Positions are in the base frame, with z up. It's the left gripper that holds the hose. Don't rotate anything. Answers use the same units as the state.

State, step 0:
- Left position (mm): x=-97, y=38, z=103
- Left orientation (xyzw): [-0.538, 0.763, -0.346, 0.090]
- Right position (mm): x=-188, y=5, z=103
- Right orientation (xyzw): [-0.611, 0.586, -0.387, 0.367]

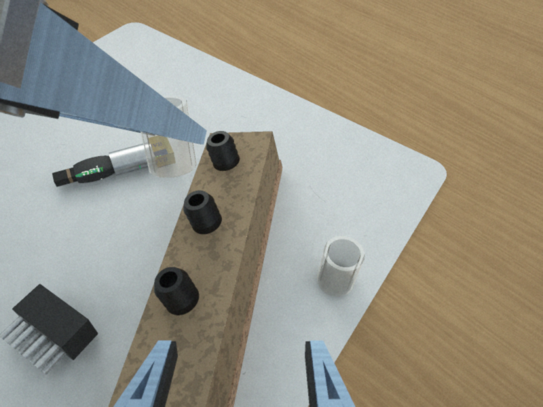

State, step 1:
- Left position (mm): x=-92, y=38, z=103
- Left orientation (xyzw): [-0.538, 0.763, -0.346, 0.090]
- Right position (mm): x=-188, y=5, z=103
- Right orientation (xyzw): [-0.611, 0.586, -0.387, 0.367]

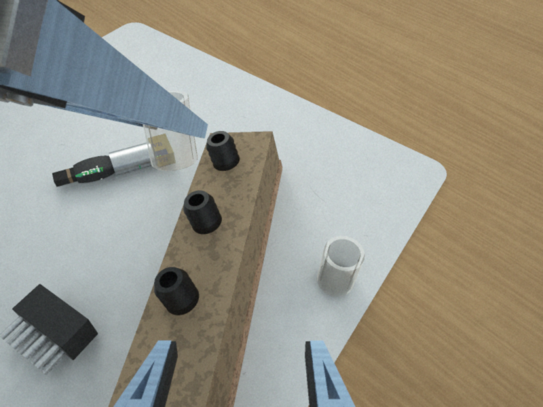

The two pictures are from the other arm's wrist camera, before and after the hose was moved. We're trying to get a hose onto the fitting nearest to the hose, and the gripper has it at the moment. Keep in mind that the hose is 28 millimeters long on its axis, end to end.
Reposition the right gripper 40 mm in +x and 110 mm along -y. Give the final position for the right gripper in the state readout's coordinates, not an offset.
x=-148, y=-105, z=103
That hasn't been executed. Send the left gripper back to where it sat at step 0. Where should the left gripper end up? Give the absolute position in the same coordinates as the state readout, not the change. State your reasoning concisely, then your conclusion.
Now at x=-92, y=38, z=103
Move by x=-5, y=0, z=0
x: -92 - 5 = -97
y: 38 + 0 = 38
z: 103 + 0 = 103
=> x=-97, y=38, z=103
